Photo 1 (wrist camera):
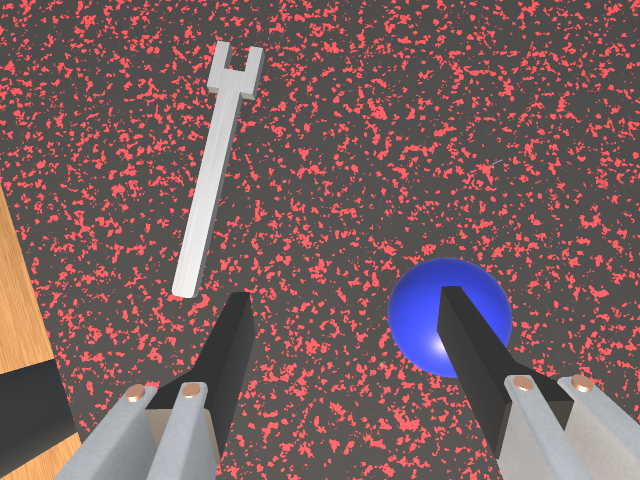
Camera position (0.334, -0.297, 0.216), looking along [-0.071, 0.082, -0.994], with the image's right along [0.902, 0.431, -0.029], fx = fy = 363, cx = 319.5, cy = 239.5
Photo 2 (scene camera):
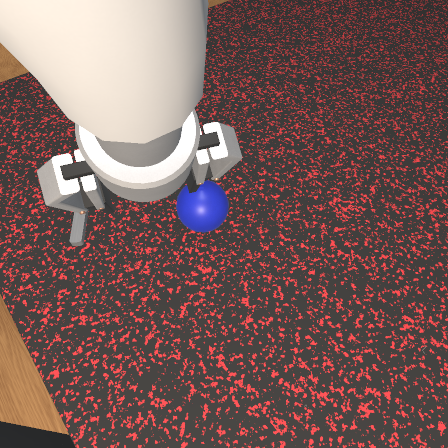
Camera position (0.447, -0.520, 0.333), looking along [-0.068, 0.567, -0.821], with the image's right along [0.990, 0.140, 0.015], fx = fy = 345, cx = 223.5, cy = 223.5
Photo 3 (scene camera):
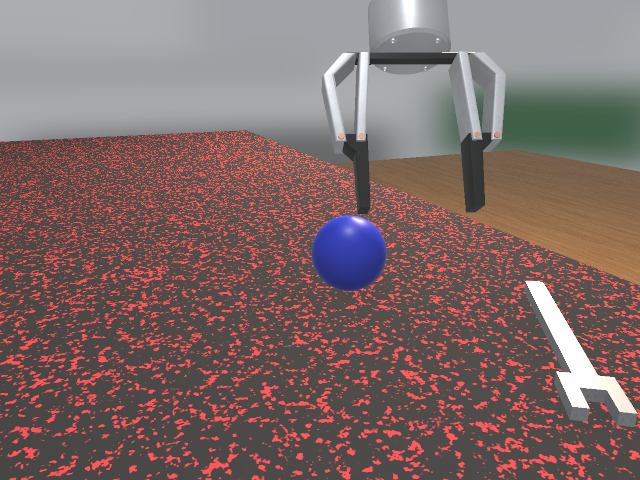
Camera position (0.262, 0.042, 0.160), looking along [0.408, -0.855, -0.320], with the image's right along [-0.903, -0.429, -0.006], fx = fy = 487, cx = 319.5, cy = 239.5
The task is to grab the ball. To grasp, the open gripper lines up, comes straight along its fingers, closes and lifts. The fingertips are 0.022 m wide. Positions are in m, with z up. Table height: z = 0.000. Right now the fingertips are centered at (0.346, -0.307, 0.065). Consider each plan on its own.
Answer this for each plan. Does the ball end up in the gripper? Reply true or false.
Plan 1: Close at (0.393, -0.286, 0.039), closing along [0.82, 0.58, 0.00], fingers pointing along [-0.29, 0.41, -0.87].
true
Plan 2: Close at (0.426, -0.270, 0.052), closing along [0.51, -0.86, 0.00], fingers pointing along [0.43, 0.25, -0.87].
false
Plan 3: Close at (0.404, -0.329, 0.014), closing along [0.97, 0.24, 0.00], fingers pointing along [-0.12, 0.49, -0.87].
false
